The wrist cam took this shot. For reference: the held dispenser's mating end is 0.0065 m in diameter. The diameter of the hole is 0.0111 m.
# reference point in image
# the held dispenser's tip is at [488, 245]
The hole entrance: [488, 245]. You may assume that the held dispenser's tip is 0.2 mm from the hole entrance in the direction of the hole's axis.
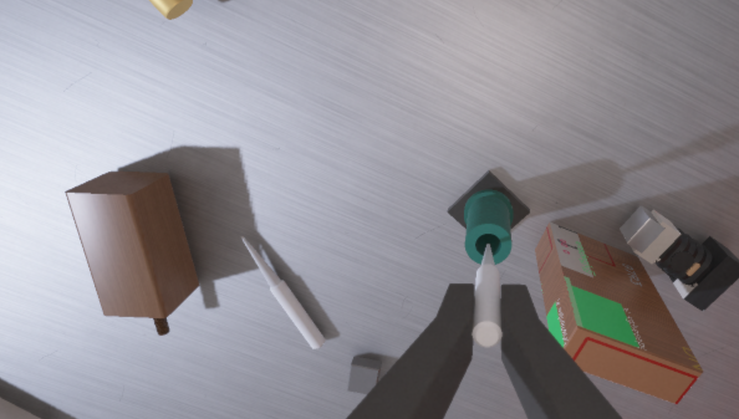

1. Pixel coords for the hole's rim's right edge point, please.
[501, 245]
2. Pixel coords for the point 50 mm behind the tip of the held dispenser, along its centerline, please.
[487, 296]
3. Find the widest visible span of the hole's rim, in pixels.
26 px
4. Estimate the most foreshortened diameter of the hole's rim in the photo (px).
23 px
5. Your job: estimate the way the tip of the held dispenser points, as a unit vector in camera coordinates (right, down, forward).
[0.03, -0.31, 0.95]
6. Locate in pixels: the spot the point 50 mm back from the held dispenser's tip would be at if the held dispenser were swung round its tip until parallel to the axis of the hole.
[487, 312]
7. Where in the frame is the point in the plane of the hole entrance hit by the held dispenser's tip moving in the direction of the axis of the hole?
[488, 244]
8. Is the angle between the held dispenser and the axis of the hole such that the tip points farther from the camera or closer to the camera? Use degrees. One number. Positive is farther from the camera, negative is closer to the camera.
7
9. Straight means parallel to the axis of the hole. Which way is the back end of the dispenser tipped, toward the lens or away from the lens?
Toward the lens
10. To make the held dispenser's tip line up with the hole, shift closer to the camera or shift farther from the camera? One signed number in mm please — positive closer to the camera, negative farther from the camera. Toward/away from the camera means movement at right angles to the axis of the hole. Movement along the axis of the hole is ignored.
-0.2
